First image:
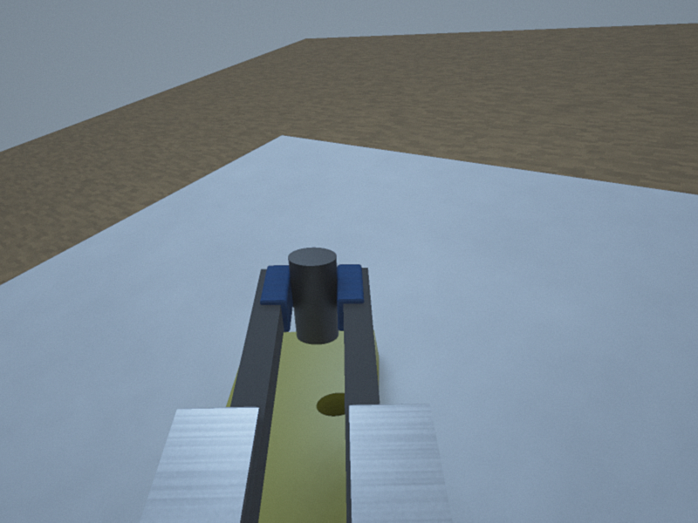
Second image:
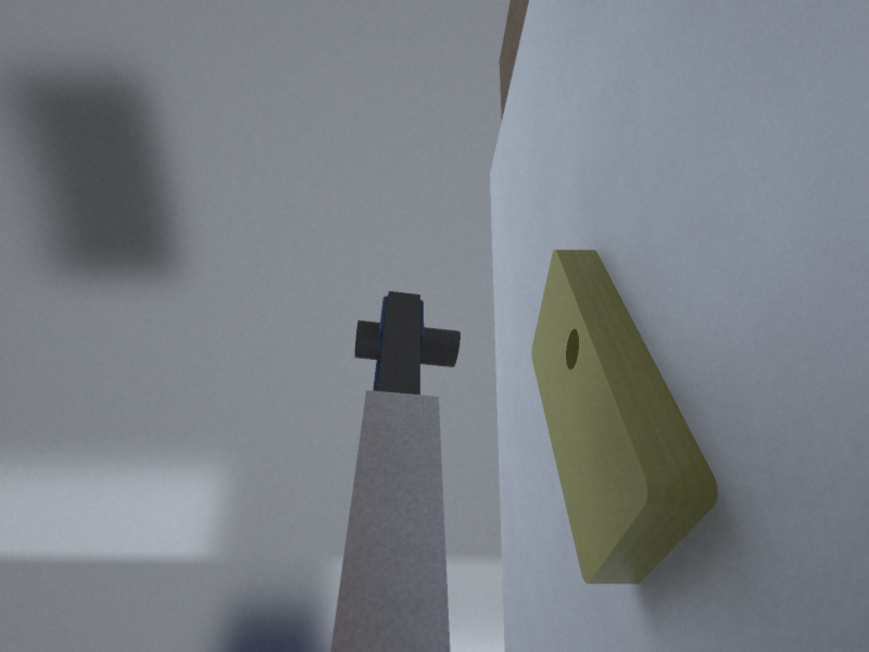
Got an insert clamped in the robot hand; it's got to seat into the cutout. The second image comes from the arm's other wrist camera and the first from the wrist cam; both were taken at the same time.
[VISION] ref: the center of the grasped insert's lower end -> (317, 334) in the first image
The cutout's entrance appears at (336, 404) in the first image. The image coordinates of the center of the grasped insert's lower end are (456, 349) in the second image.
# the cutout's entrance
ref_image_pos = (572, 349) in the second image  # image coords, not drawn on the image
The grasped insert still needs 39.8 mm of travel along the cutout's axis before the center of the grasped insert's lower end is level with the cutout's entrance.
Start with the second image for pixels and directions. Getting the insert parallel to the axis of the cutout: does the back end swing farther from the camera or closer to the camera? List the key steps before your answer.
If it were straight, the insert would be seen about 87° from end-on
It's seen about 80° from end-on
Its back end leans 87 - 80 = 7° closer to the camera, so its leading end points farther from the camera
=> farther

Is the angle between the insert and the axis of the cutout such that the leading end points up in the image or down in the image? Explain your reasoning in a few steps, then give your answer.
Leading end at (456, 349)
30 mm back along its center line: (368, 340)
If it were straight, that would be at (368, 349)
The difference has a component of 8.6 px up in the image
At about 2.96 px/mm, that's 8.6 / 2.96 = 2.9 mm
Its back end leans asin(2.9 / 30) = 6° that way, so its leading end points down in the image
=> down

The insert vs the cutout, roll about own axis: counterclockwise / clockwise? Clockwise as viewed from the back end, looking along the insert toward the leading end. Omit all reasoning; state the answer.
counterclockwise
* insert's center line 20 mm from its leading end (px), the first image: (314, 291)
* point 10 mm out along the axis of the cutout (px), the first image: (331, 388)
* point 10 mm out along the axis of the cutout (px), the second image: (543, 349)
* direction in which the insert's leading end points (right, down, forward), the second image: [0.99, 0.11, 0.11]
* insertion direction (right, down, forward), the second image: [1.00, 0.00, -0.01]
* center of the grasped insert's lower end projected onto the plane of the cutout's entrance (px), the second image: (573, 349)
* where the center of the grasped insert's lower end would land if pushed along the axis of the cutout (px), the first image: (337, 405)

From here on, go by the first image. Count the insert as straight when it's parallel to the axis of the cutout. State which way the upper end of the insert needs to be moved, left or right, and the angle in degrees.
Left, 8 degrees

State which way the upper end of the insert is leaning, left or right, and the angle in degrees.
Right, 8 degrees
